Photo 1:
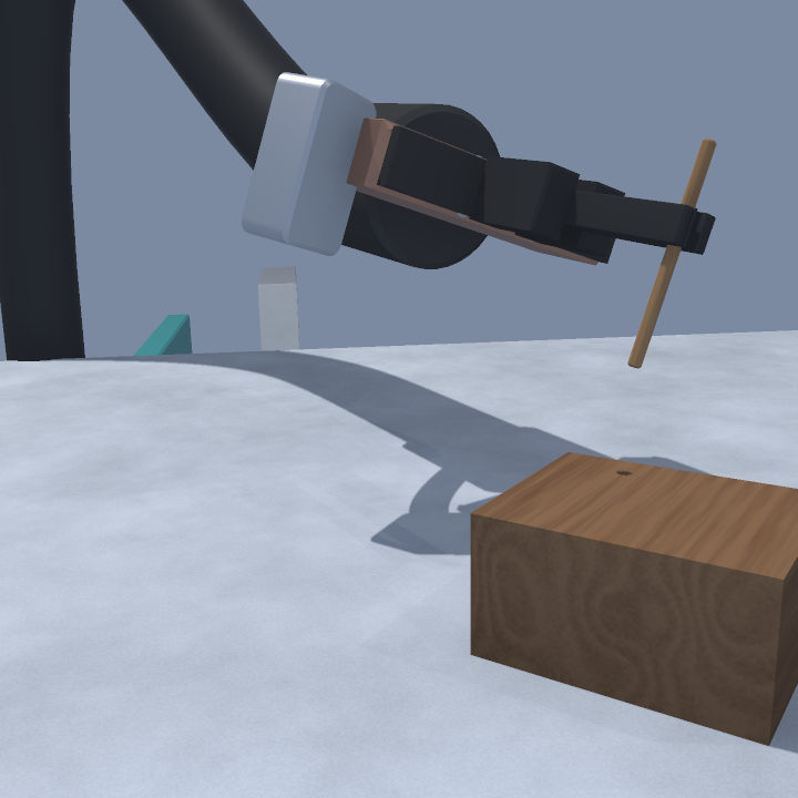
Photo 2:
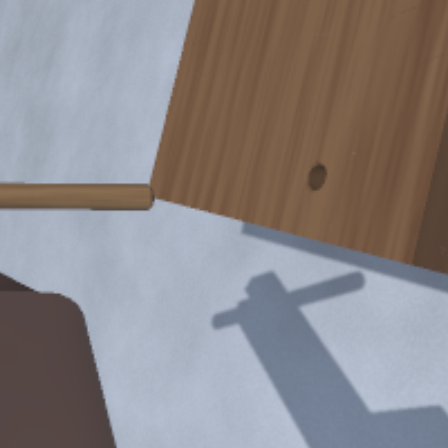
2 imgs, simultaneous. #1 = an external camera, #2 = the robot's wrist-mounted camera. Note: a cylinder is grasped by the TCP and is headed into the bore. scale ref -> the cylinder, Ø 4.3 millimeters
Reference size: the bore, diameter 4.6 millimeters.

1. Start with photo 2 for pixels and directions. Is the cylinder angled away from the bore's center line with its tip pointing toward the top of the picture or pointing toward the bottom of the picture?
Up

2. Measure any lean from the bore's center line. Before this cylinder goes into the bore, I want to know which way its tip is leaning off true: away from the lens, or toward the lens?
Toward the lens

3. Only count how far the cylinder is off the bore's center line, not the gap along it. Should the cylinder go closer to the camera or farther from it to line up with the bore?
Farther

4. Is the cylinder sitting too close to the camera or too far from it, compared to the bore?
Too close

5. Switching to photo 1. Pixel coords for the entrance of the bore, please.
(624, 472)

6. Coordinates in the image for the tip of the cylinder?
(633, 367)

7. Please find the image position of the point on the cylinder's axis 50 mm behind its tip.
(687, 207)

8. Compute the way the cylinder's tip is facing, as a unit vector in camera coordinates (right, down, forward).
[-0.28, 0.95, 0.14]

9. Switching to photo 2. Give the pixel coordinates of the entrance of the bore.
(314, 176)

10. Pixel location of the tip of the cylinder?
(151, 197)

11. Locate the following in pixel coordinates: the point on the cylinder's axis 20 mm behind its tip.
(28, 196)

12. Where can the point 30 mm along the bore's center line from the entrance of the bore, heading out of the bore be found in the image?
(161, 134)

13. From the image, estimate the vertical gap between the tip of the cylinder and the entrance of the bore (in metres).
0.0303 m

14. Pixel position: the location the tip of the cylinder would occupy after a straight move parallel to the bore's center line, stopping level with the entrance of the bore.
(310, 238)

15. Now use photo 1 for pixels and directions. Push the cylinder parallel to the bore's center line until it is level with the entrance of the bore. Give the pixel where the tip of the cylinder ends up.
(629, 461)

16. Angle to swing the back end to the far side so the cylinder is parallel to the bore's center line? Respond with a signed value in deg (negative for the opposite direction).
-10

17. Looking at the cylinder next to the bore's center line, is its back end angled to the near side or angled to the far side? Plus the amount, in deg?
Far side, 10°
